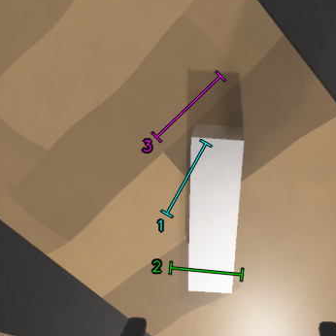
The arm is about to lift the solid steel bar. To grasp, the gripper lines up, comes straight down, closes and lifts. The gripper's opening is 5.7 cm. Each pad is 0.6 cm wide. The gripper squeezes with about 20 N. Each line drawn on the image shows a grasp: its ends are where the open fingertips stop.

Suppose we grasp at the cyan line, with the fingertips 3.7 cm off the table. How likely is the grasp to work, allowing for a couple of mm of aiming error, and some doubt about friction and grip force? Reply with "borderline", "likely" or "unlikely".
unlikely
